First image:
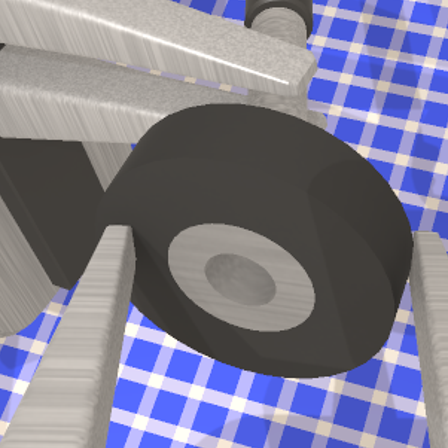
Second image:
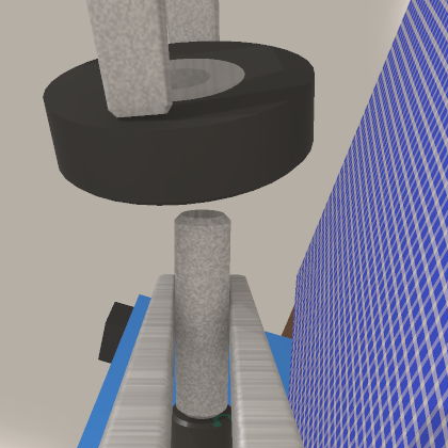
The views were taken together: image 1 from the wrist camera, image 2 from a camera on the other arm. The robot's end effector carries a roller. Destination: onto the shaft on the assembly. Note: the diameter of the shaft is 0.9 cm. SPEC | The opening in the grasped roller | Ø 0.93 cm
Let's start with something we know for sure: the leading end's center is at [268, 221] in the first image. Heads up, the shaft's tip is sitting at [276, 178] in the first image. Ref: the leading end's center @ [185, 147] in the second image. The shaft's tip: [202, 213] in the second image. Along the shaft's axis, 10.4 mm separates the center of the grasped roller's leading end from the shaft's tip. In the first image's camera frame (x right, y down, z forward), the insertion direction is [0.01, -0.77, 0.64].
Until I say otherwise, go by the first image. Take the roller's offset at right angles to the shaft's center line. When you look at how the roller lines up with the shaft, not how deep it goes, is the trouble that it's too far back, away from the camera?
No

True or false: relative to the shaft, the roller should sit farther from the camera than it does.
True

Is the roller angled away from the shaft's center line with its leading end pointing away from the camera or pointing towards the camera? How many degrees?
away, 1°

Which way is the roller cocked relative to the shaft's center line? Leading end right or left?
right

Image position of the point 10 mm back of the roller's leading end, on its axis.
[241, 276]

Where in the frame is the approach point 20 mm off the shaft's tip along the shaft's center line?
[274, 292]

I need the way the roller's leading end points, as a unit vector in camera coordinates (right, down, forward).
[0.31, -0.71, 0.63]

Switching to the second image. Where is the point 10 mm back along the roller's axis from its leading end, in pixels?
[178, 82]

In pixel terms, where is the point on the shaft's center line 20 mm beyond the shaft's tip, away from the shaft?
[203, 81]

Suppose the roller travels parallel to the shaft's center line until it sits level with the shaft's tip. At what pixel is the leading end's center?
[185, 214]

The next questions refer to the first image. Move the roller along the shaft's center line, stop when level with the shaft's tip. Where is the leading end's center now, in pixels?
[269, 164]

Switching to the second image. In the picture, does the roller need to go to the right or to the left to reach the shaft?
It needs to go to the right.

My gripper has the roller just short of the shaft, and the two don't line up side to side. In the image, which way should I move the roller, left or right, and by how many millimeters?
Right, 2.7 mm
